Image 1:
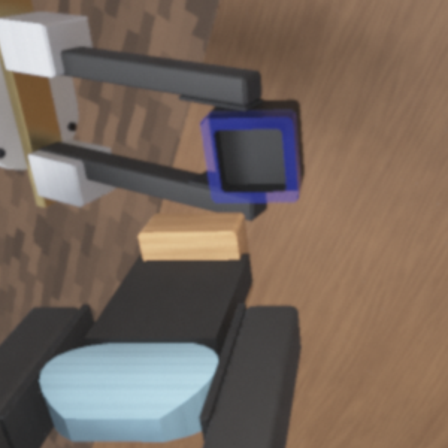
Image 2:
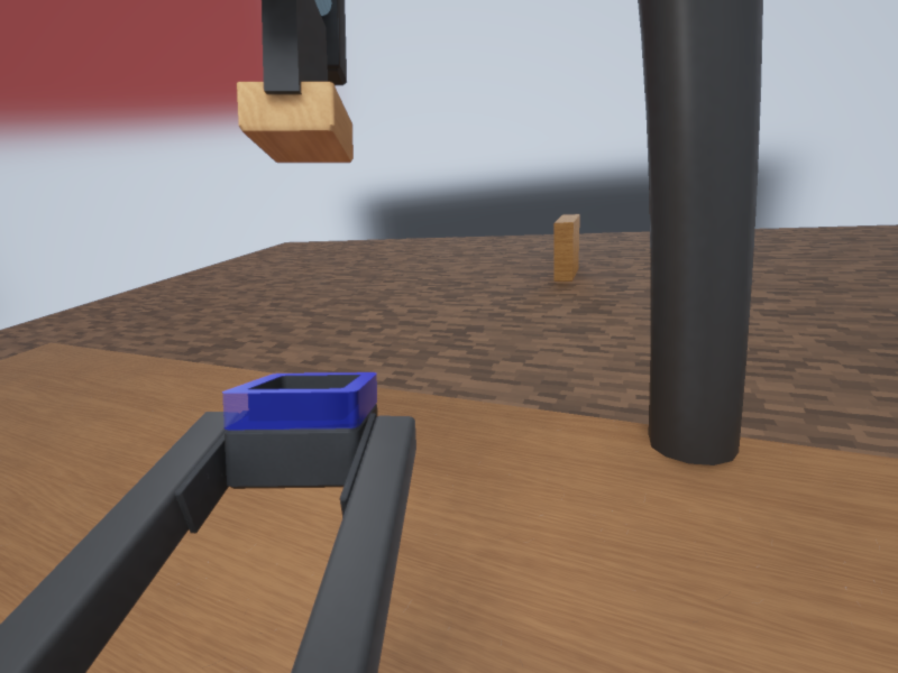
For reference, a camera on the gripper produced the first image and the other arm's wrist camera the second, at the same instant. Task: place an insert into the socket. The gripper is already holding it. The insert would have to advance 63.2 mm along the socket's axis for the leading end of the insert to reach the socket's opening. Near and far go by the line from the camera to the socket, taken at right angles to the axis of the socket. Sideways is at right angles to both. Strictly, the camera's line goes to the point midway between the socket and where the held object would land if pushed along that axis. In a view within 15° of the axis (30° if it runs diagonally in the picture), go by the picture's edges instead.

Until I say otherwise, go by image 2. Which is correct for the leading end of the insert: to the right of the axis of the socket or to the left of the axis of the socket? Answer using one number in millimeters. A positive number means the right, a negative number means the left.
0.0
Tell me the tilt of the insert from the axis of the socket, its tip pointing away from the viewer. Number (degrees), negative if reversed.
0
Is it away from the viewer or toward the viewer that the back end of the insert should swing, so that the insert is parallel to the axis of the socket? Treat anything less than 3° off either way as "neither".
neither
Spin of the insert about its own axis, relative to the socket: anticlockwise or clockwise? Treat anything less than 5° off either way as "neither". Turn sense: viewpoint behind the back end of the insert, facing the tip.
neither
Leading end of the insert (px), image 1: [205, 251]
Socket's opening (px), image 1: [250, 161]
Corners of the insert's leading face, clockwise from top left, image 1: [156, 213], [242, 212], [252, 286], [170, 286]
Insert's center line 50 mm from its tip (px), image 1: [133, 394]
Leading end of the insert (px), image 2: [301, 148]
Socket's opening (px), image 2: [309, 381]
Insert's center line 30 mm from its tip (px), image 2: [298, 31]
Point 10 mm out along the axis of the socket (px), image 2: [308, 345]
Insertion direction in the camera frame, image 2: [0.01, 1.00, 0.07]
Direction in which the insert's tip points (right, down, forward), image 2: [0.01, 1.00, 0.07]
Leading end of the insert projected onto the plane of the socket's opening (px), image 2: [309, 381]
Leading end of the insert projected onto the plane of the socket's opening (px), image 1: [250, 161]
